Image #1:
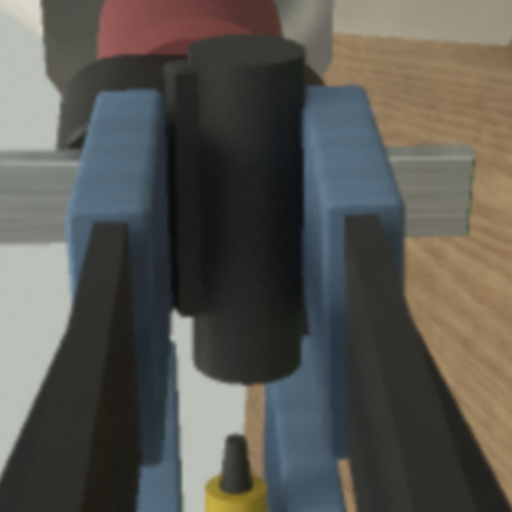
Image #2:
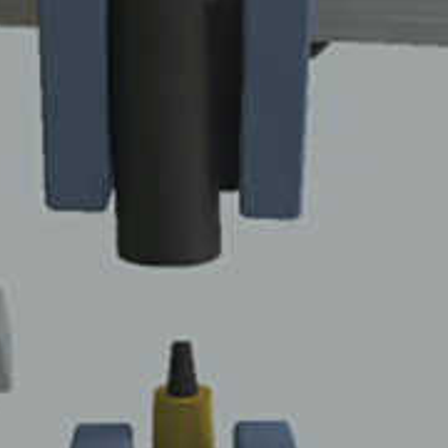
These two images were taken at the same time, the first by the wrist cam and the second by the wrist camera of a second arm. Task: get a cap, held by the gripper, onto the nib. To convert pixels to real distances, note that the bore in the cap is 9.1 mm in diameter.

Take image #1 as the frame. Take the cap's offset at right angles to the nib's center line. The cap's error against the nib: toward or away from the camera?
Toward

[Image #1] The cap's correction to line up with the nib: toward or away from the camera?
Away

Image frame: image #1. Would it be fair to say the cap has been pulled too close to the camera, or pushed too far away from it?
pulled

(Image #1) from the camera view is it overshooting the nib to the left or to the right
to the right
